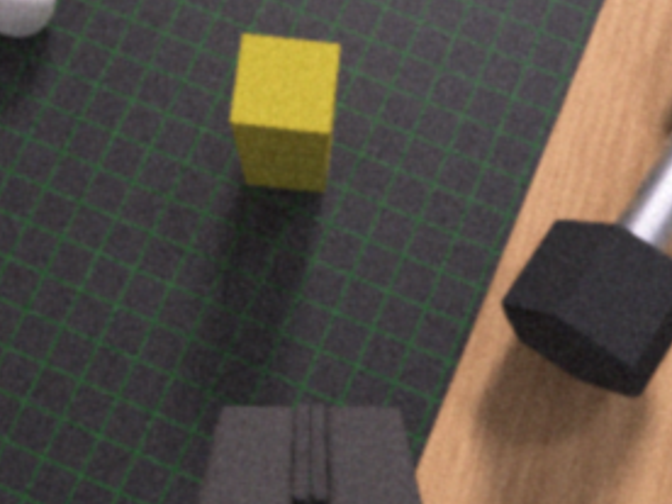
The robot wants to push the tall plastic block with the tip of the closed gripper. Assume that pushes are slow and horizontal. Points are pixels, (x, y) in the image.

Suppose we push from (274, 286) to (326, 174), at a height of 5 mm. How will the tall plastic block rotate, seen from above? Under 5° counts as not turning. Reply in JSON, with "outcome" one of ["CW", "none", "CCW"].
{"outcome": "CCW"}
